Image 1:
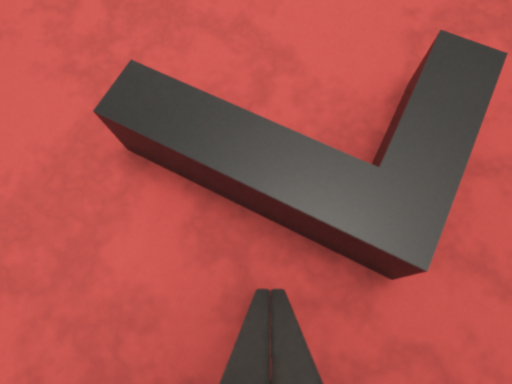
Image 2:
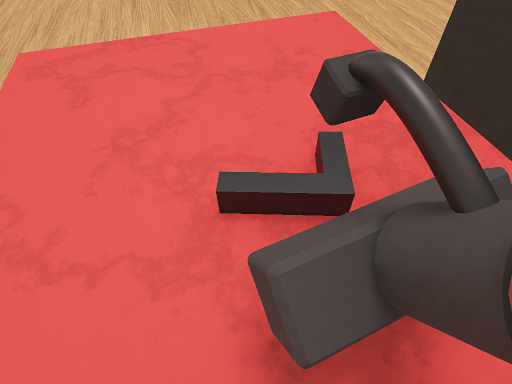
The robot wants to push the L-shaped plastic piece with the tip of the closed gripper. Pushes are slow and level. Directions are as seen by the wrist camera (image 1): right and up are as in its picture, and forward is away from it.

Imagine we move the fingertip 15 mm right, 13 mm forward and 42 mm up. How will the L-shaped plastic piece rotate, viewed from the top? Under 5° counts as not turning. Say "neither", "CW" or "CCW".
neither
